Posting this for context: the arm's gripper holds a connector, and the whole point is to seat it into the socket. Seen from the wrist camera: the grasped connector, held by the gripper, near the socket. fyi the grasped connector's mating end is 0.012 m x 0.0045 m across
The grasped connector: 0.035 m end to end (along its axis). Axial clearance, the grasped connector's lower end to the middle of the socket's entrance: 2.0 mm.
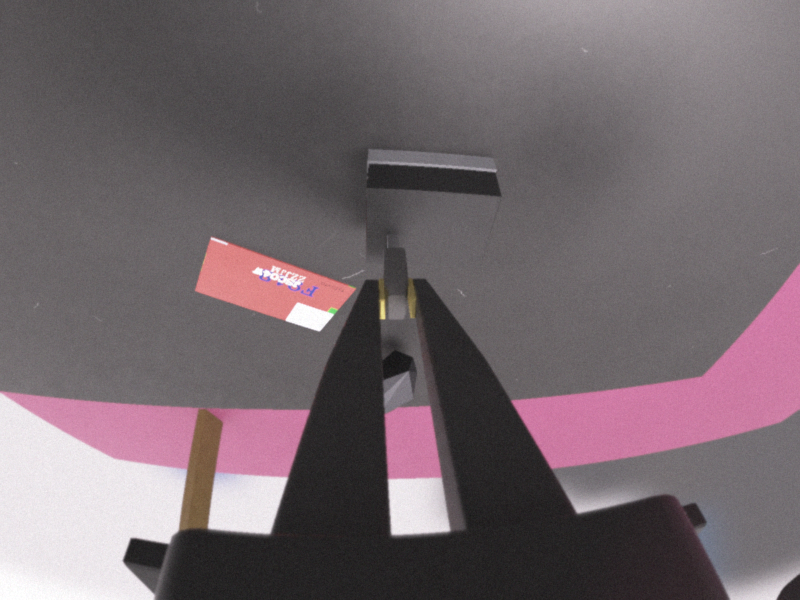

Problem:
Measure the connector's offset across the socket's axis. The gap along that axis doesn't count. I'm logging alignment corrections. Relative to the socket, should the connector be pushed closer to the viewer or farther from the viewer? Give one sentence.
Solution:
It should be pushed farther from the viewer.
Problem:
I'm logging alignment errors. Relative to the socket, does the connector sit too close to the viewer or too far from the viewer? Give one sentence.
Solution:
It sits too close to the viewer.
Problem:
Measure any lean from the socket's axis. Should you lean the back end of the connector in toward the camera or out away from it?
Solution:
away
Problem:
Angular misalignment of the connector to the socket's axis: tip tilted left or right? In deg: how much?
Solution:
3 degrees left
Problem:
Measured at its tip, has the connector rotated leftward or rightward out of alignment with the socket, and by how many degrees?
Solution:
Leftward, 3°
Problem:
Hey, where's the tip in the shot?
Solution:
(392, 245)
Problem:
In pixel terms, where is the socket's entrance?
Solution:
(391, 244)
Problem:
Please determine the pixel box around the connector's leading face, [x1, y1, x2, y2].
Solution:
[386, 233, 398, 256]
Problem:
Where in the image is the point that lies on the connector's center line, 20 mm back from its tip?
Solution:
(394, 278)
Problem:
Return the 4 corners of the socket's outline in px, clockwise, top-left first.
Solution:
(386, 233), (398, 234), (396, 254), (385, 253)
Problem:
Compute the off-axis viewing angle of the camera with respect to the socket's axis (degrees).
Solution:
47
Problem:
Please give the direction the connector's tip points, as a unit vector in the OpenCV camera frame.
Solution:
[-0.06, -0.72, 0.69]
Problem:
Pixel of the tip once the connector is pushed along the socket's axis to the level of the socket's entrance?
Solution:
(392, 241)
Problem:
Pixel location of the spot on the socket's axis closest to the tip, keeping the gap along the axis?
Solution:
(391, 247)
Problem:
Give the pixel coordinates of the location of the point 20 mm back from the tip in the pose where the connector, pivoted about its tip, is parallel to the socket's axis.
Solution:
(391, 283)
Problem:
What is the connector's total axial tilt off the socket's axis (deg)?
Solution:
9
